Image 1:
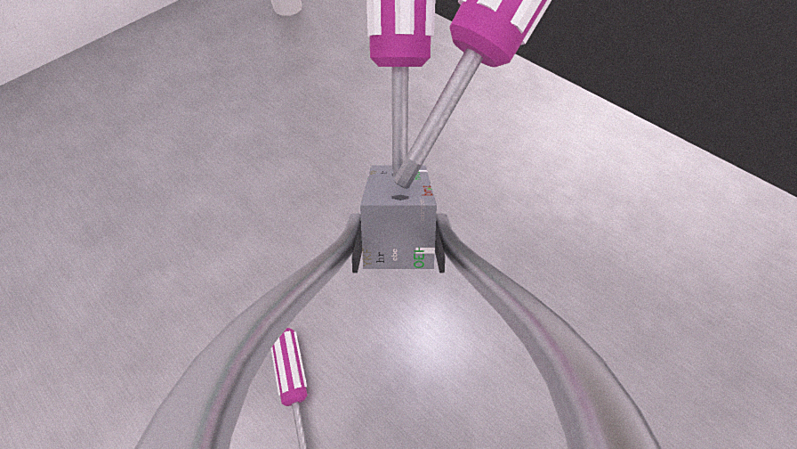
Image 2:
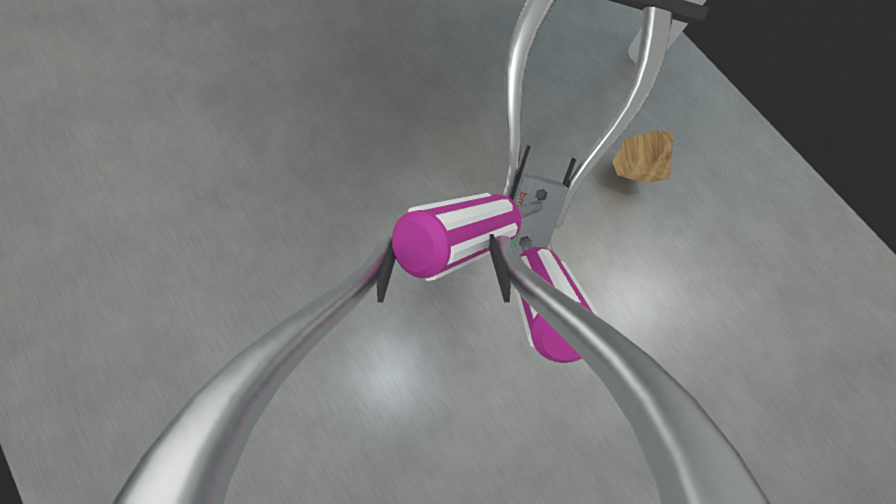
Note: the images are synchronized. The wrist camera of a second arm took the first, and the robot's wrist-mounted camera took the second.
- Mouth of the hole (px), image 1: [400, 196]
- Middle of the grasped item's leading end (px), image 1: [400, 184]
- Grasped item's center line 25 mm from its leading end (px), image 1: [436, 121]
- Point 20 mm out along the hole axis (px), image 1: [400, 138]
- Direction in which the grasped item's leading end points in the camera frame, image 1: [-0.48, 0.83, 0.29]
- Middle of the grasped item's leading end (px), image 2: [538, 206]
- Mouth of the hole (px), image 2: [541, 195]
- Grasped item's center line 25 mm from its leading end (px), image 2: [521, 211]
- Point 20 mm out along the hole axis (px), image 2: [547, 202]
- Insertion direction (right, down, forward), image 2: [0.05, -0.31, 0.95]
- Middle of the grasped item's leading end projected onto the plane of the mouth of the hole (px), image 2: [537, 205]
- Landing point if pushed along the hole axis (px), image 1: [400, 191]
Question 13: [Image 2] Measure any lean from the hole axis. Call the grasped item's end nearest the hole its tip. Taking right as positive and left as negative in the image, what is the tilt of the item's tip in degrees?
28.9°
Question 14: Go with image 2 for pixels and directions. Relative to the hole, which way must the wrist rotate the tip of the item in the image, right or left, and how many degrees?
Left, 28.9 degrees
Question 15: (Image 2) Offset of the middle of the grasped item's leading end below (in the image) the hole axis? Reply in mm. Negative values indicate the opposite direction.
5.6
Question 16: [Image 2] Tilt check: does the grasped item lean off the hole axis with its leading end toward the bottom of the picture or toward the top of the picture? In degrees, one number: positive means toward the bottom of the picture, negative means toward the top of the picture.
3.4
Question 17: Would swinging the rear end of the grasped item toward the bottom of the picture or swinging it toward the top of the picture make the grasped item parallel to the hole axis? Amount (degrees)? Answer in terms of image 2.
Down, 3.4°
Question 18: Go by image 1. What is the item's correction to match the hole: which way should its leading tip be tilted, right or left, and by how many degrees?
Right, 28.9 degrees
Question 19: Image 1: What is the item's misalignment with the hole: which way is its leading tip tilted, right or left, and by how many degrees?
Left, 28.9 degrees
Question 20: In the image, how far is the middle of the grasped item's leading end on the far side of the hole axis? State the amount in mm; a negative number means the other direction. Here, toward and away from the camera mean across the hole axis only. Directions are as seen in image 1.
5.8
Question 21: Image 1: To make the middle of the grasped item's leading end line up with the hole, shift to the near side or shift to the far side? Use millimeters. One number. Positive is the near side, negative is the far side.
5.8
